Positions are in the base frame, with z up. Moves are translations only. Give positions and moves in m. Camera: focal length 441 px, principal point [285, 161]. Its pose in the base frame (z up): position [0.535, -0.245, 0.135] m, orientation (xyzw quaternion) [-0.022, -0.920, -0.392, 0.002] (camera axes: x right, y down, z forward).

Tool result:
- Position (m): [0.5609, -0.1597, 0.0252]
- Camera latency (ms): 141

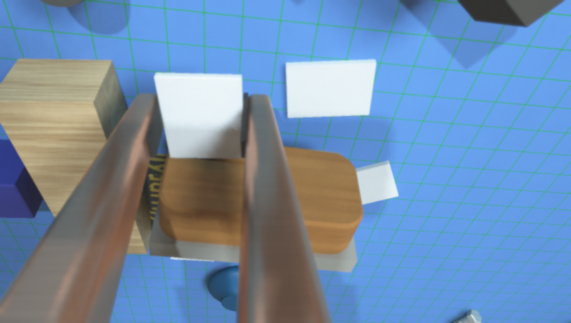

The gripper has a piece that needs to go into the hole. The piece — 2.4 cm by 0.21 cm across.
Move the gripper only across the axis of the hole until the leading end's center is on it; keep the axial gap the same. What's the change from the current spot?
[-0.0056, 0.0013, -0.0039]
